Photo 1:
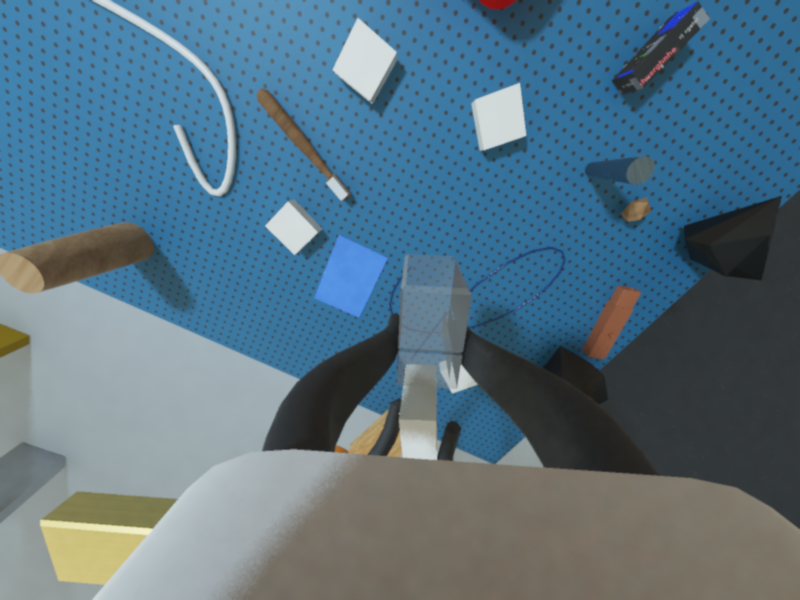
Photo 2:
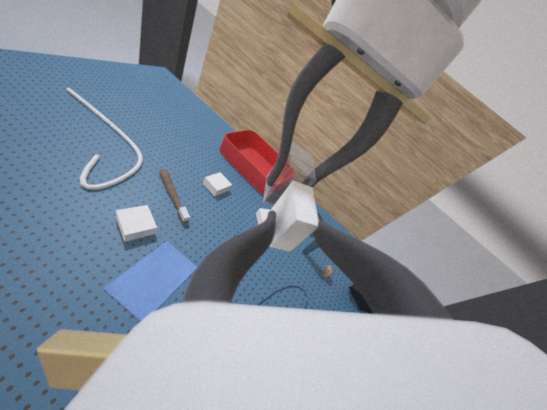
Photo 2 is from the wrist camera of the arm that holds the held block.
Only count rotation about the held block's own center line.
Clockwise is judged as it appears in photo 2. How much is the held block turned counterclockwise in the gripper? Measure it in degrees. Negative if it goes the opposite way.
-25

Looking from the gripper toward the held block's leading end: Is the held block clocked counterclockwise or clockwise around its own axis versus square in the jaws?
Clockwise

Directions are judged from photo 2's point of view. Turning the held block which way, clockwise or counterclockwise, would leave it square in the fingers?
Counterclockwise
